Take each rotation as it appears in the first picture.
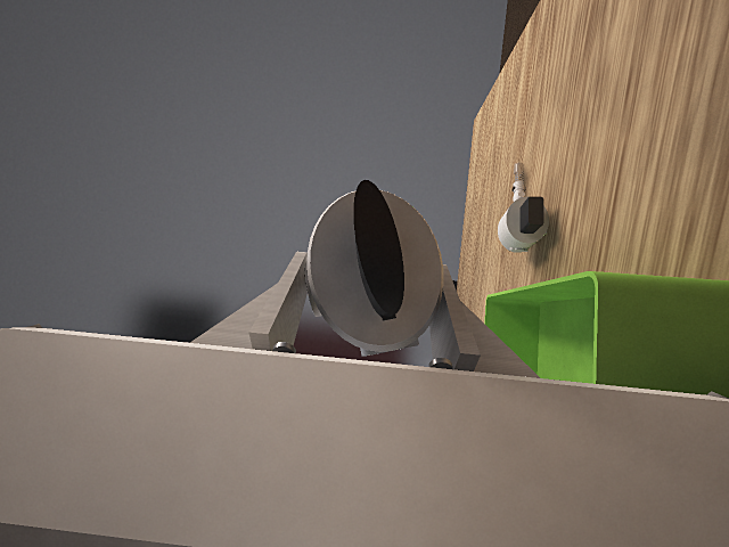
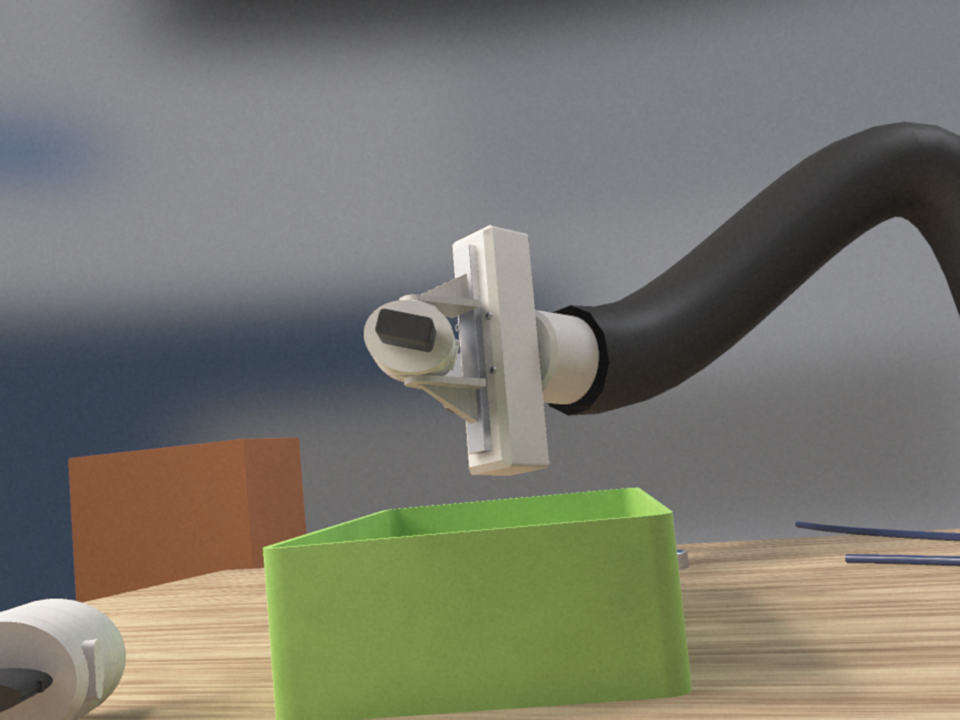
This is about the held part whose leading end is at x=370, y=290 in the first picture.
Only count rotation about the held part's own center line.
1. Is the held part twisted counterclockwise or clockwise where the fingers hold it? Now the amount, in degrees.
counterclockwise, 17 deg
